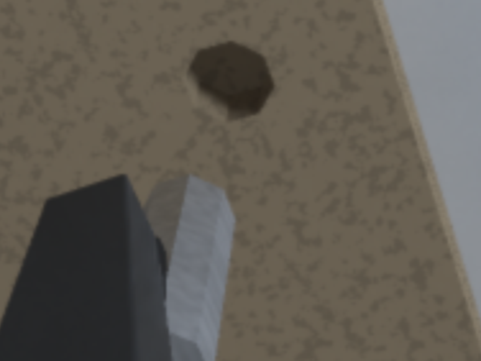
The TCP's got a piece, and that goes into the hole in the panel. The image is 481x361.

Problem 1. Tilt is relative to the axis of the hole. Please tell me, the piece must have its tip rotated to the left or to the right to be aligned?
To the left.

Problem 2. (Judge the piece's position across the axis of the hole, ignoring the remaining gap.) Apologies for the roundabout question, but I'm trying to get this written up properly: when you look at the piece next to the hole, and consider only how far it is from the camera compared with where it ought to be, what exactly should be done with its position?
Move it closer to the camera

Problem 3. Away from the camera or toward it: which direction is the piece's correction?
Toward the camera.

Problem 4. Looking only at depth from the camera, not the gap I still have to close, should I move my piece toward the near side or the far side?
Toward the near side.

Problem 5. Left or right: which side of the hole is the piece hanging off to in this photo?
left

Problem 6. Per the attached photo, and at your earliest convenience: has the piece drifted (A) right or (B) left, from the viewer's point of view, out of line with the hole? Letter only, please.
B

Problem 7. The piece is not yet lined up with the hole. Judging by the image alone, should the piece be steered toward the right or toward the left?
Toward the right

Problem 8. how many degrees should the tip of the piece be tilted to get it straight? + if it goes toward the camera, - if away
+3°
